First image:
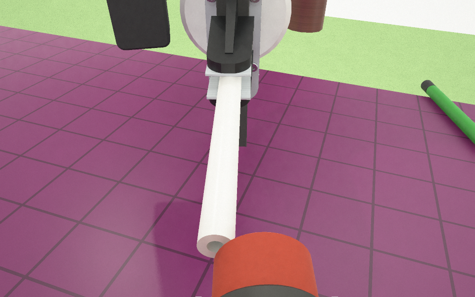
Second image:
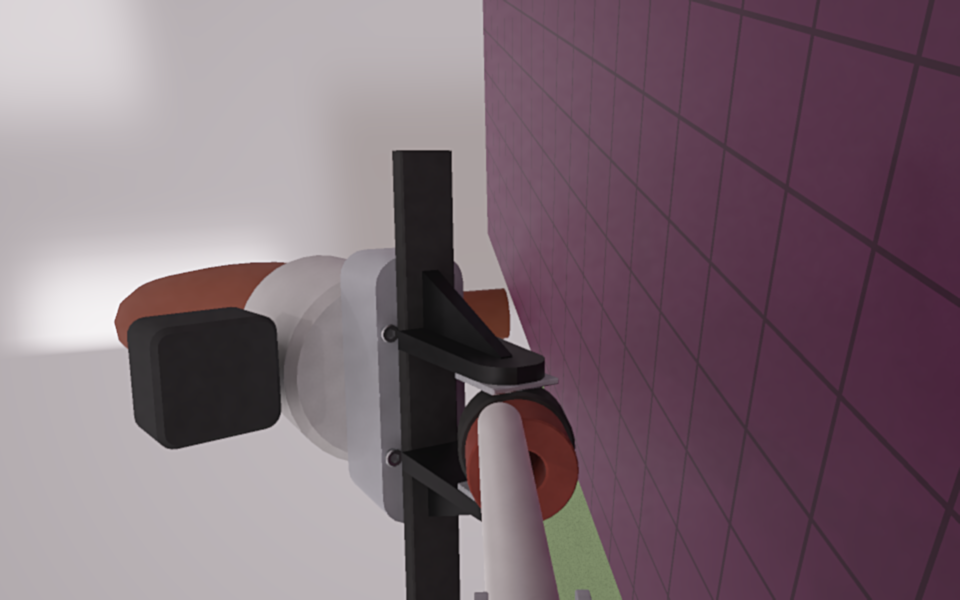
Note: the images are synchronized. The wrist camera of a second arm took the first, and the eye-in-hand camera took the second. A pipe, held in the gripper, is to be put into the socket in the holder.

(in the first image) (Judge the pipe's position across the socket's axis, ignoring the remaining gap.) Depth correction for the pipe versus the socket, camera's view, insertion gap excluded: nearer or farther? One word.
farther

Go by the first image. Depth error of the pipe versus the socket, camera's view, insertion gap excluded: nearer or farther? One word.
nearer

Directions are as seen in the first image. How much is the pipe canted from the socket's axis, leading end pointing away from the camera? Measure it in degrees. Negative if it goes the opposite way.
1

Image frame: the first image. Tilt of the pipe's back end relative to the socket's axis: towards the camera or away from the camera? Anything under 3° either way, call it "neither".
neither

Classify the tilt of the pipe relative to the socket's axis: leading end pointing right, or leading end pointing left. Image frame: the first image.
left

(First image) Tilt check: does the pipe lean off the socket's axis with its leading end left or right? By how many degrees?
left, 2°
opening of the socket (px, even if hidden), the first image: (262, 263)
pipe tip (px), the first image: (215, 246)
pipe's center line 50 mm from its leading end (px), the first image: (226, 119)
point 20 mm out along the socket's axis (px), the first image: (258, 199)
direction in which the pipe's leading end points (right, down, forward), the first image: [-0.03, 0.62, -0.78]
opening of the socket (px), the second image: (523, 473)
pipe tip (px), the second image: (499, 423)
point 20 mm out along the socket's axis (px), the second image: (534, 518)
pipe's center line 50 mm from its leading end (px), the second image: (517, 559)
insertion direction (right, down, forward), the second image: [-0.04, -0.15, 0.99]
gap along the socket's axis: 1 mm
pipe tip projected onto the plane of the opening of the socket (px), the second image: (499, 422)
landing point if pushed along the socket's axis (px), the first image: (215, 250)

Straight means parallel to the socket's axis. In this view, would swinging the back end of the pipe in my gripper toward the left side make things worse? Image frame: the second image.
Yes

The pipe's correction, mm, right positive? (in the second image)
2 mm

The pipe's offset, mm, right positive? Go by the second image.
-2 mm
